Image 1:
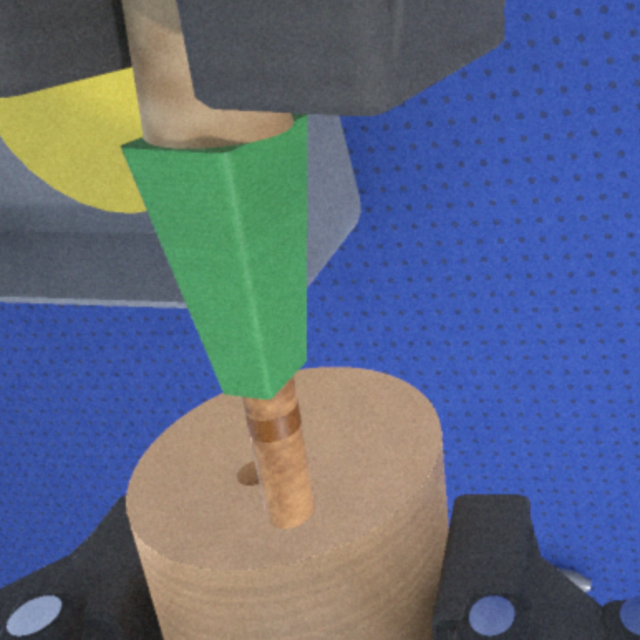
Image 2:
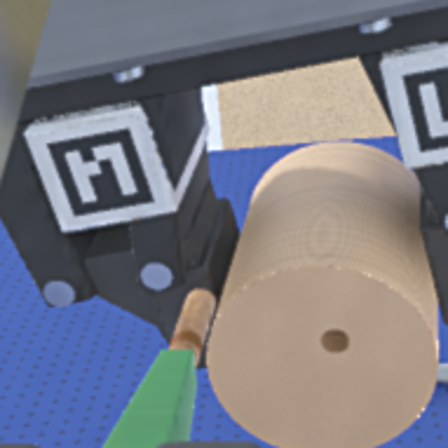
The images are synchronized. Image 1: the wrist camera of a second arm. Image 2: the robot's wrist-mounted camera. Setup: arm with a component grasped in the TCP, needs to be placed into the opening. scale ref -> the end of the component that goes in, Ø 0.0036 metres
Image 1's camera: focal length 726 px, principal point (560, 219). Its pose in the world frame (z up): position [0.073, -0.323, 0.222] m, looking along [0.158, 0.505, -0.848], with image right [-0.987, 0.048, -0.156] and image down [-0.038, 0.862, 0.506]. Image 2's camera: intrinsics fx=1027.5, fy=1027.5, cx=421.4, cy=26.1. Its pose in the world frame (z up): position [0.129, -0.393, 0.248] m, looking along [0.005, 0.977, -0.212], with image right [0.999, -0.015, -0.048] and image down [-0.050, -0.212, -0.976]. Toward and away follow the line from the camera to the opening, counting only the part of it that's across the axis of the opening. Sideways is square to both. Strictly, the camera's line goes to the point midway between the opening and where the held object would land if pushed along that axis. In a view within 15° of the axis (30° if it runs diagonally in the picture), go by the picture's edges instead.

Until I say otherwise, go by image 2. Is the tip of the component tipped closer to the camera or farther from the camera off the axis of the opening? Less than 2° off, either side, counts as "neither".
neither

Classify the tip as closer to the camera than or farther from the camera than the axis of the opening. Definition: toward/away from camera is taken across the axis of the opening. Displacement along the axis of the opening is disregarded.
Closer

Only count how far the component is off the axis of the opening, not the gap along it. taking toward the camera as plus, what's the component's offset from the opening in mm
+11 mm

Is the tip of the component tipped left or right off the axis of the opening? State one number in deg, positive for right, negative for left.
0.0

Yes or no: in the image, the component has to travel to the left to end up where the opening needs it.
No

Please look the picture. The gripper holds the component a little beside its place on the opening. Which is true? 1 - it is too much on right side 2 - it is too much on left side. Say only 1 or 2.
2
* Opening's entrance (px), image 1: (257, 472)
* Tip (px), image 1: (291, 511)
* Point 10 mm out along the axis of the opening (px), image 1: (241, 393)
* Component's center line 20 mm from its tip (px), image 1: (248, 279)
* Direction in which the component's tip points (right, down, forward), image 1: [0.00, 0.93, 0.38]
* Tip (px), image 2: (201, 301)
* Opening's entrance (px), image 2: (335, 341)
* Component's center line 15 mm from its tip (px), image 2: (173, 384)
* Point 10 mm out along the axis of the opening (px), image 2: (329, 390)
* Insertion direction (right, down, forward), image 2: [0.00, -0.35, 0.93]
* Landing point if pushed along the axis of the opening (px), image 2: (219, 246)
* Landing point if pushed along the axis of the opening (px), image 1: (311, 623)
